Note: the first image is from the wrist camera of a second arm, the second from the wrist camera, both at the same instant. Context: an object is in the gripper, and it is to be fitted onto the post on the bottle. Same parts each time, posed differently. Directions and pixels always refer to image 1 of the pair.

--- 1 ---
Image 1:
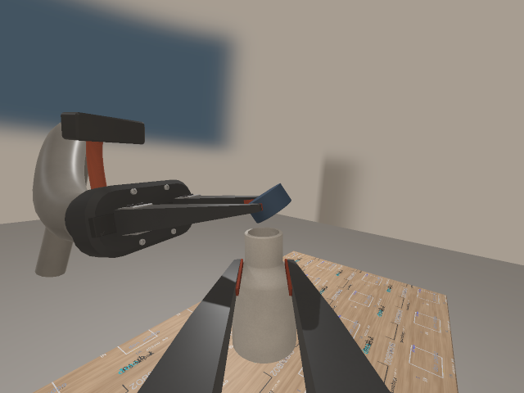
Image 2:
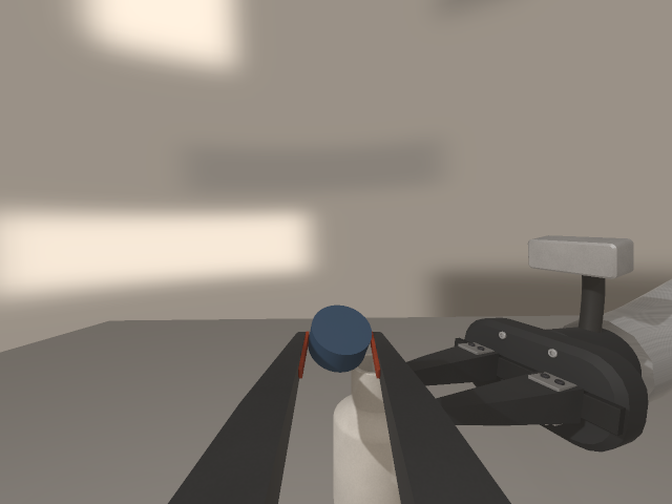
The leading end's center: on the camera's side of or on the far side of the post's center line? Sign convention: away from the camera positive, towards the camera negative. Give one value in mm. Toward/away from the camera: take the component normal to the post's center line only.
18
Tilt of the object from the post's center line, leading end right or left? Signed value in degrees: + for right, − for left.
33

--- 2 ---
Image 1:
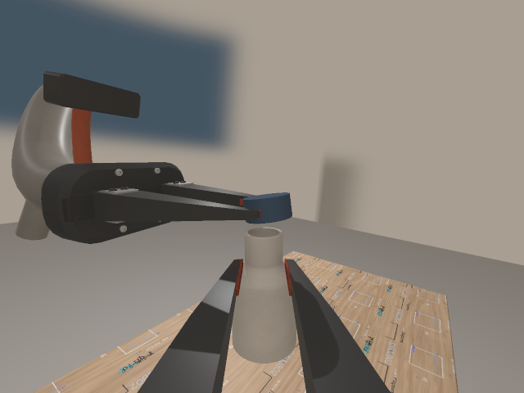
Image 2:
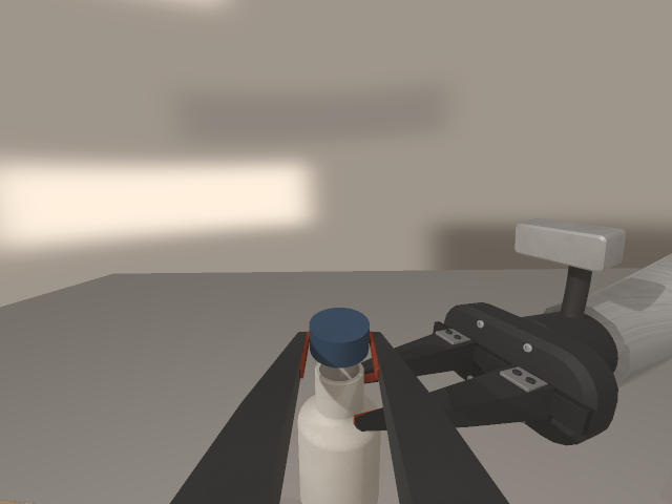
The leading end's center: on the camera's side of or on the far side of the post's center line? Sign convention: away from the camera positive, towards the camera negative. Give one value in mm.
-2
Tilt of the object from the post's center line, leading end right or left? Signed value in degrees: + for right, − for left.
7
